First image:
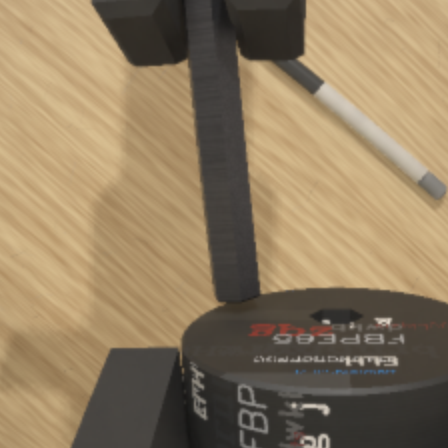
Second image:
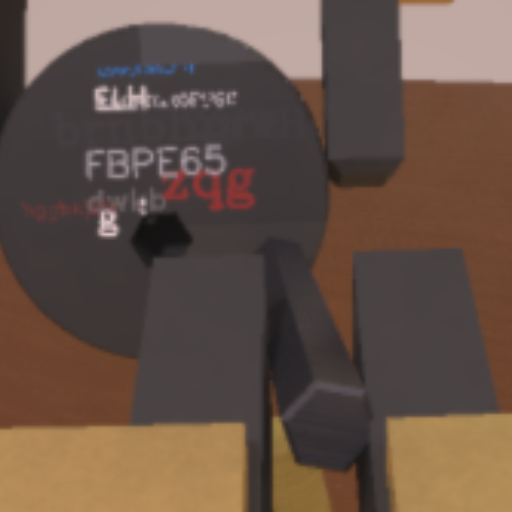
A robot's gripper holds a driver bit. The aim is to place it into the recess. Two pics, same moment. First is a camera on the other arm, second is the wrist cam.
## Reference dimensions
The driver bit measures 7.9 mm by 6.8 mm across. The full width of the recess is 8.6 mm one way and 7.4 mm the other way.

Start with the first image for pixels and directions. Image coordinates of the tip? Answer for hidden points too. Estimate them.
[237, 297]

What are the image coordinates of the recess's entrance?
[336, 316]

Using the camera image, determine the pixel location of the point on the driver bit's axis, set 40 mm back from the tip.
[210, 37]

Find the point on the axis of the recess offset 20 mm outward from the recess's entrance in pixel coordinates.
[336, 184]

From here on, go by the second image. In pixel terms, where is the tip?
[278, 264]

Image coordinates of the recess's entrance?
[161, 240]

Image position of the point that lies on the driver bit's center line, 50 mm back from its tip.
[310, 366]

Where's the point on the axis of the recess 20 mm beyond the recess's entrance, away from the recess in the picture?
[142, 269]

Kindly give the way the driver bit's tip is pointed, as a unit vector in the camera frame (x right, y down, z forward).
[-0.10, -0.23, 0.97]

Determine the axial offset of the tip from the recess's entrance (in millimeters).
2 mm

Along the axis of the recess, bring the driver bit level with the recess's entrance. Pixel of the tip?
[278, 261]

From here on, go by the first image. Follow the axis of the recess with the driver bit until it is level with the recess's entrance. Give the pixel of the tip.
[237, 309]

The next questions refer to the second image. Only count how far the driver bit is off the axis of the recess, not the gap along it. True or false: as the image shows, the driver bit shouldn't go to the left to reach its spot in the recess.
False

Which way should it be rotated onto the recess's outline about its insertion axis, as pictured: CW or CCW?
CCW

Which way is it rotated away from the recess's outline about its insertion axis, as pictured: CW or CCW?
CW

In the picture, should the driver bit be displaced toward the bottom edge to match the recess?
No

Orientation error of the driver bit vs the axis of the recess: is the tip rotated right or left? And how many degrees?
left, 4 deg

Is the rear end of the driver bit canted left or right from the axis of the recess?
right

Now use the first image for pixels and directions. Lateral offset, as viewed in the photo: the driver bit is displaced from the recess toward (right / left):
Left
